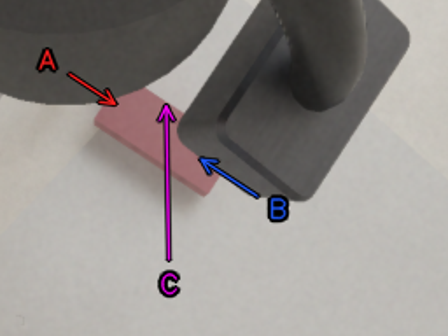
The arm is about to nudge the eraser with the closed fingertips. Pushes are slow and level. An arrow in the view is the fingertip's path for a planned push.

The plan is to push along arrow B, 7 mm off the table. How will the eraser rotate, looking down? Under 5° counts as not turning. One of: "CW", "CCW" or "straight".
straight
